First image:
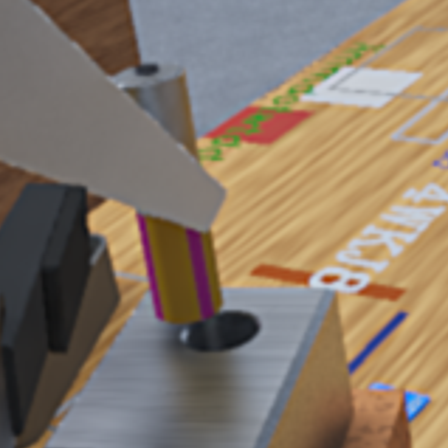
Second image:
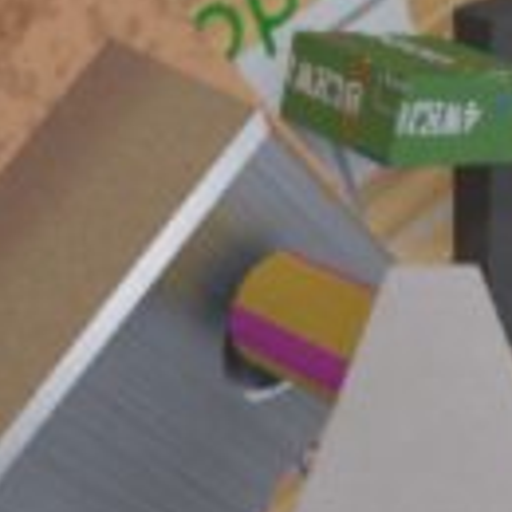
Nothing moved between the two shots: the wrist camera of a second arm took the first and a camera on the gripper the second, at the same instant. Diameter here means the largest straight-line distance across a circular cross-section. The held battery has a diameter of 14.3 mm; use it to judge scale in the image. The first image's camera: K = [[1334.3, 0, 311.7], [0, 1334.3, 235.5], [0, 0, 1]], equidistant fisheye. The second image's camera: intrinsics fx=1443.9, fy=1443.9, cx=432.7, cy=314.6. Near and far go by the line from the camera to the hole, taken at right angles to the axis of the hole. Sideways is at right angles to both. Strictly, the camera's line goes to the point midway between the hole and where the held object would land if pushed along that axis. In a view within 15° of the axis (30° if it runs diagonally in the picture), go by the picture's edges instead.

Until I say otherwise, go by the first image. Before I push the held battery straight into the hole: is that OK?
No. Tilt the held battery's tail end 4 deg toward the camera, pivoting on its tip. Move the held battery 5.5 mm right and 5.3 mm toward the camera. Then guide it straight in.
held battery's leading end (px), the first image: (189, 308)
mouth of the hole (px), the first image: (221, 330)
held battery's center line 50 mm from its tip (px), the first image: (147, 73)
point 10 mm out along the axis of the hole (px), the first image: (213, 287)
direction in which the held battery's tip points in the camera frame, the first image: [0.13, 0.91, 0.39]
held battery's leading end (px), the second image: (275, 306)
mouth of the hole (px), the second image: (274, 339)
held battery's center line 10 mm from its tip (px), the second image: (332, 334)
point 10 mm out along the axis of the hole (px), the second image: (326, 372)
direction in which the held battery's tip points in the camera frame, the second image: [-0.73, -0.33, 0.61]
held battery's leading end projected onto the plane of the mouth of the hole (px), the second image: (257, 295)
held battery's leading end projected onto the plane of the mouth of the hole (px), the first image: (192, 323)
